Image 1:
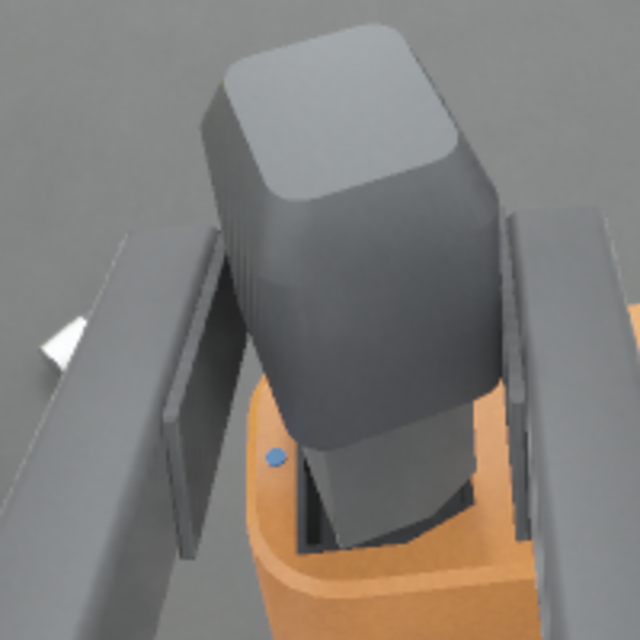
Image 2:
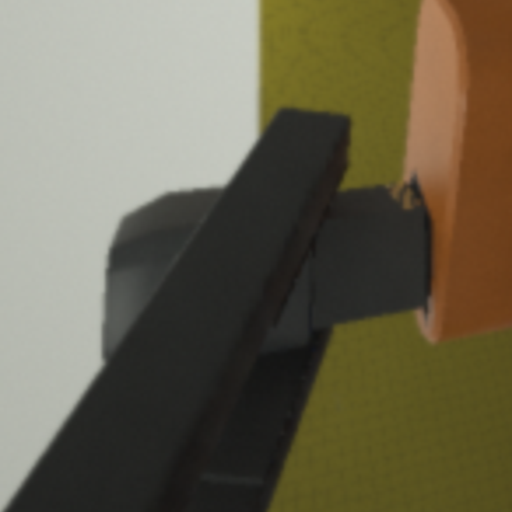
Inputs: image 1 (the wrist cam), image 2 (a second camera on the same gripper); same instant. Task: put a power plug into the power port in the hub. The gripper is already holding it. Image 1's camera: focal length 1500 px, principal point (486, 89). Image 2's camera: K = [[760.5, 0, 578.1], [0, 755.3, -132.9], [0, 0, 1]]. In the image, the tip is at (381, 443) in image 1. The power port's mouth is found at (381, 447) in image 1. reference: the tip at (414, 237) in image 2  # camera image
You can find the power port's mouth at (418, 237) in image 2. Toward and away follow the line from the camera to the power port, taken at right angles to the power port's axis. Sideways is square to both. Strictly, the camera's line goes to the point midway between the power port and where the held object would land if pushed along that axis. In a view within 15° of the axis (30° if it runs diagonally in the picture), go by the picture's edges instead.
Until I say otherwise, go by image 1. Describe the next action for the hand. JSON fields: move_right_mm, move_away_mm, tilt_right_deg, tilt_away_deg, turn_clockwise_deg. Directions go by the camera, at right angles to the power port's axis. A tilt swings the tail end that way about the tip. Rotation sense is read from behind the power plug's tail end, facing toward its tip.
{"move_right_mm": 0.0, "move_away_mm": -0.1, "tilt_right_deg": 0, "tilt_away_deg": 0, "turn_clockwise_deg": 16}

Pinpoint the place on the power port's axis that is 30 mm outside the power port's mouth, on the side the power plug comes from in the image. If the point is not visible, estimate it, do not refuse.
(356, 242)

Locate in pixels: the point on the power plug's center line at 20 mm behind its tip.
(364, 312)

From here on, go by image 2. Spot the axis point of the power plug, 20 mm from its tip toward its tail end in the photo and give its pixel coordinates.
(292, 256)

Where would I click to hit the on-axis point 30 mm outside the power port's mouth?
(228, 265)

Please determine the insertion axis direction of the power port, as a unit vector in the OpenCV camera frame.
[0.91, 0.05, 0.41]

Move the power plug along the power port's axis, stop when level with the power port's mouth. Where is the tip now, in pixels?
(418, 236)

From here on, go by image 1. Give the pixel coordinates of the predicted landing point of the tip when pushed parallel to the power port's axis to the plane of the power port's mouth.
(381, 446)
